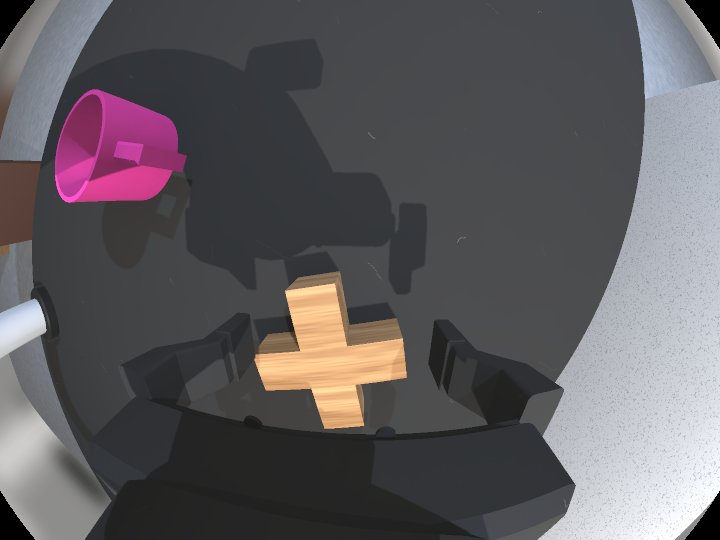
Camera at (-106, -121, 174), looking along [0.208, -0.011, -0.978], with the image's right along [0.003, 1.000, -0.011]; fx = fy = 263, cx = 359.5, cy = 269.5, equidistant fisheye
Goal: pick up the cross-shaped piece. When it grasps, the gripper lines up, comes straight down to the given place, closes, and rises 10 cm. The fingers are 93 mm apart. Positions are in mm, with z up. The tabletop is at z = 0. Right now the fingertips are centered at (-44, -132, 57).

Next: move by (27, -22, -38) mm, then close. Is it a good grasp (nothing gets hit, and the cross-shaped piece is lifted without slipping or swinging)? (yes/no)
no

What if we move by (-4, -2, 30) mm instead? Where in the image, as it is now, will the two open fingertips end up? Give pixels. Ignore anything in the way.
(222, 357) and (443, 368)

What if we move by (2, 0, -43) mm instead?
(276, 311) and (415, 316)

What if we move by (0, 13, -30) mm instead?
(290, 316) and (439, 319)
